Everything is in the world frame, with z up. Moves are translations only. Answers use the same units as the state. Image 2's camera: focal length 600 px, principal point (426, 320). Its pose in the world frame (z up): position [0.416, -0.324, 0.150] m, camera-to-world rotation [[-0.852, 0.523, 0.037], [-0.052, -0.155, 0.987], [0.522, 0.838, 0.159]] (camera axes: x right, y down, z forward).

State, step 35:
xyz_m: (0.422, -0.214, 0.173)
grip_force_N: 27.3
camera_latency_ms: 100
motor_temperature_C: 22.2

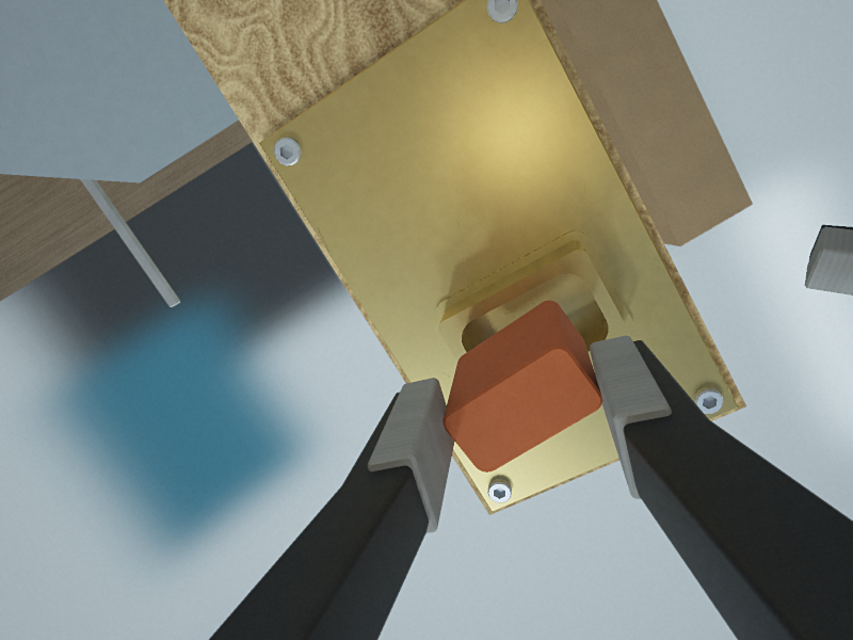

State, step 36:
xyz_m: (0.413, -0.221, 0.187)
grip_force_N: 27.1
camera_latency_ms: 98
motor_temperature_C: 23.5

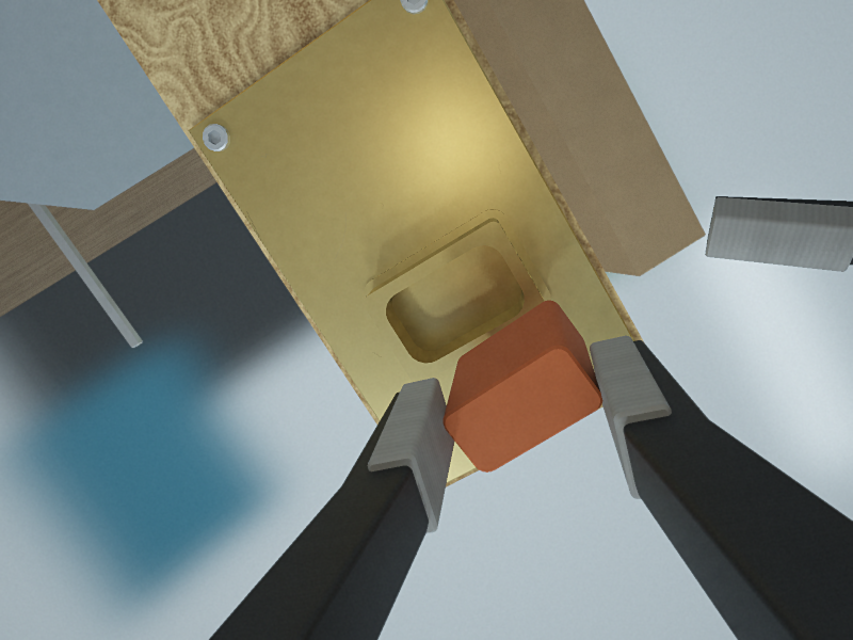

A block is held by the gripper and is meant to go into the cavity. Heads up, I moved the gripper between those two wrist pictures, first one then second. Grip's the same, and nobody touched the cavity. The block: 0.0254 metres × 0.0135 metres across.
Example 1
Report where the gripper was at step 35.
(0.422, -0.214, 0.173)
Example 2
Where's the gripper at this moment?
(0.413, -0.221, 0.187)
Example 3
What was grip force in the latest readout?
27.1 N
